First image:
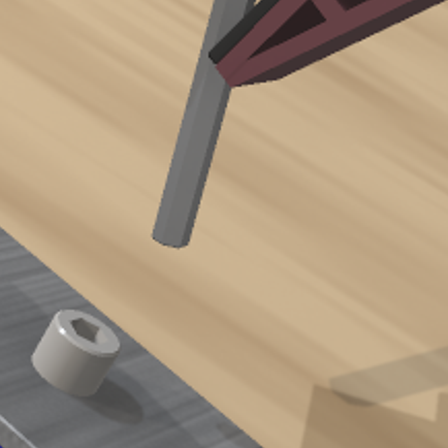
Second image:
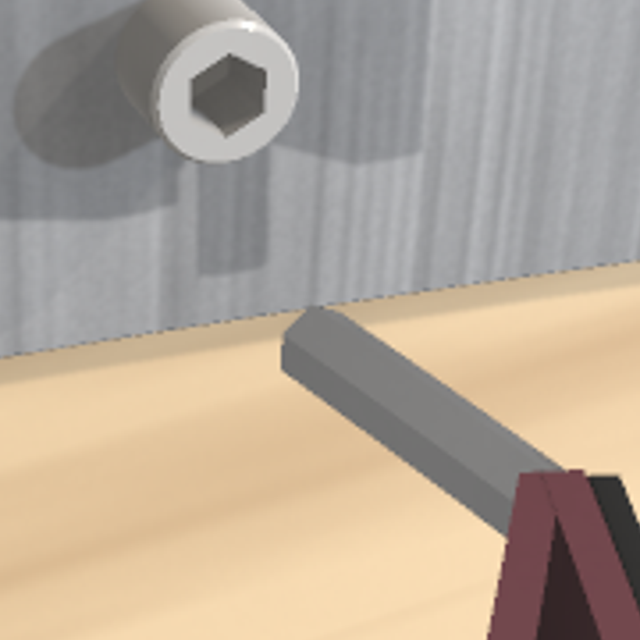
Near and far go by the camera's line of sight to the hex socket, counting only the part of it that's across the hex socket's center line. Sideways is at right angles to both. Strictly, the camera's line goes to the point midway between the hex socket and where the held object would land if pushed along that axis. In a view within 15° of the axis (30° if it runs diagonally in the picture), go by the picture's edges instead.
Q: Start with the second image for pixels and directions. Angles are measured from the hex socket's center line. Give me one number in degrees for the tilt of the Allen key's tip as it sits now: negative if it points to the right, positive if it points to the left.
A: +12.9°

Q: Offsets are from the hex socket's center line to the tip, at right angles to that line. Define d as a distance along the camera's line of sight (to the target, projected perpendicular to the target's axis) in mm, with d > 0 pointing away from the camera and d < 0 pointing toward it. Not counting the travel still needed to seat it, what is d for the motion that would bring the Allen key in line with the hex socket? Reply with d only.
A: -9
